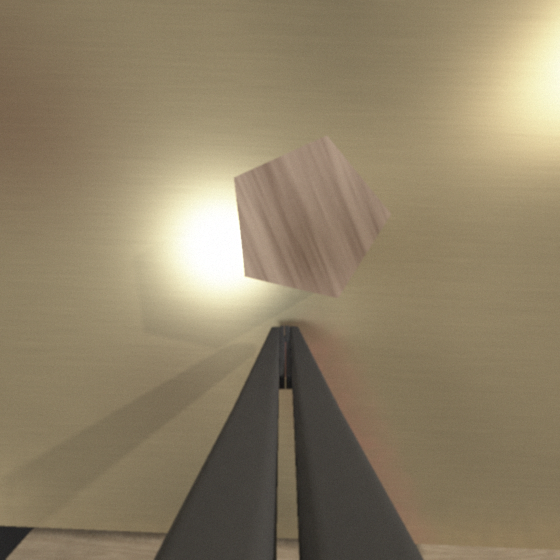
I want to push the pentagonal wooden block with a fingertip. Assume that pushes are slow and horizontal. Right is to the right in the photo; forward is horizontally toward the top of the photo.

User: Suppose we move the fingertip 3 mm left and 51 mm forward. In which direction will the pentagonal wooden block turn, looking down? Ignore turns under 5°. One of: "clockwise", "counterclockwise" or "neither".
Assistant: clockwise
